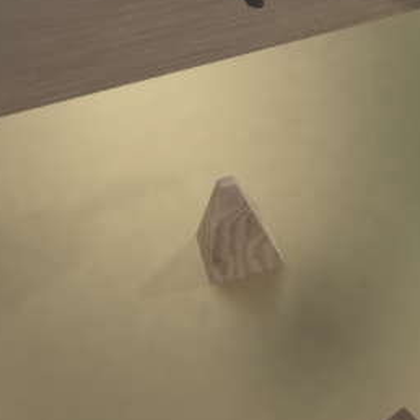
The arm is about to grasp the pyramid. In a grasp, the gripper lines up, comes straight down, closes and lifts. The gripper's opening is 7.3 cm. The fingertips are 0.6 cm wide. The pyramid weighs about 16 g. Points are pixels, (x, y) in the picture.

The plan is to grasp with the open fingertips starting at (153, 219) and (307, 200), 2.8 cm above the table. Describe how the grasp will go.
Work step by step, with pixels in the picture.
Way in: clear.
The fingers overlap it by 1.6 cm from their tips.
Width at the pads: 1.8 cm
Once gripped, the pads press on it about 20° from head-on.
Weight: about 16 g
Center of mass: (235, 230), 0.2 cm horizontally from the middle of where it's gripped
The pads can hold that.
Answer: It's held firmly, and lifts cleanly.
